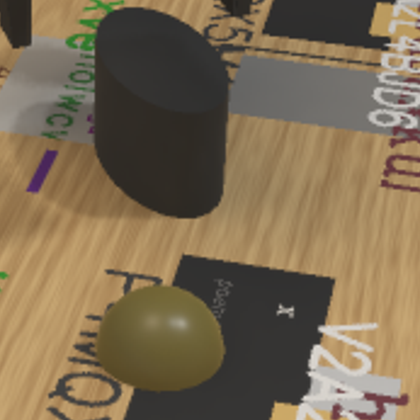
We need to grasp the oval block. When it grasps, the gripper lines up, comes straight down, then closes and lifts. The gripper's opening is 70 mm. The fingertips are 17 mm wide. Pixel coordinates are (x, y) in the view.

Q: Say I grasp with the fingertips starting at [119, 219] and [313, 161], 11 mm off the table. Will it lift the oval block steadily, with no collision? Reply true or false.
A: false
